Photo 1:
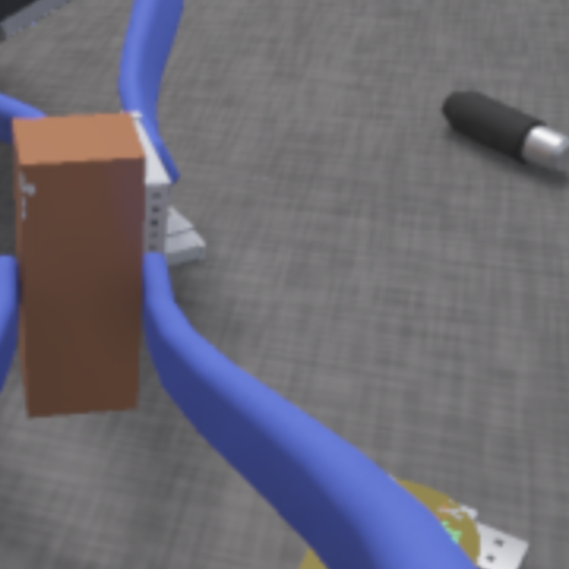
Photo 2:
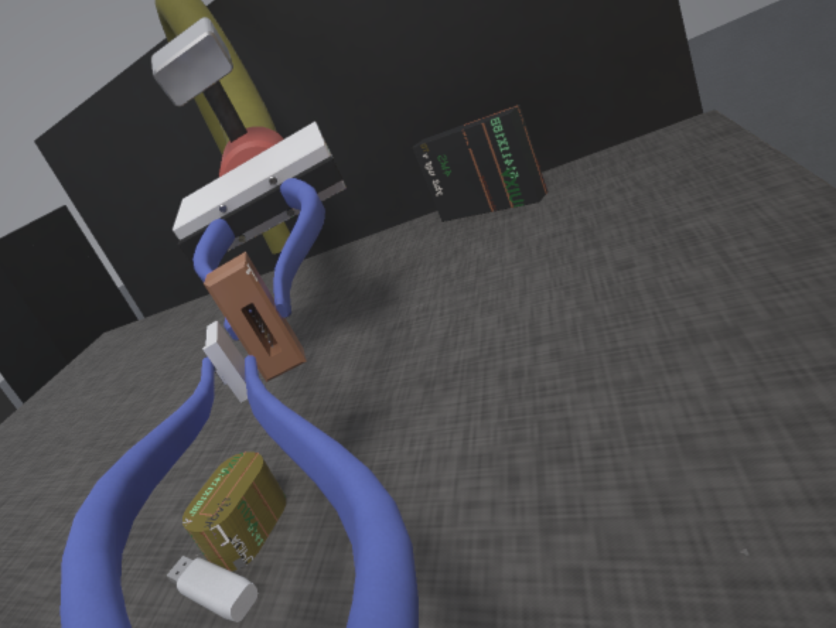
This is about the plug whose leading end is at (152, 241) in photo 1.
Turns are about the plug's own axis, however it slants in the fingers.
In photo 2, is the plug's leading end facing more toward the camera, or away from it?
Away

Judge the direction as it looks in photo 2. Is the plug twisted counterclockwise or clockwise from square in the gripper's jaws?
Counterclockwise
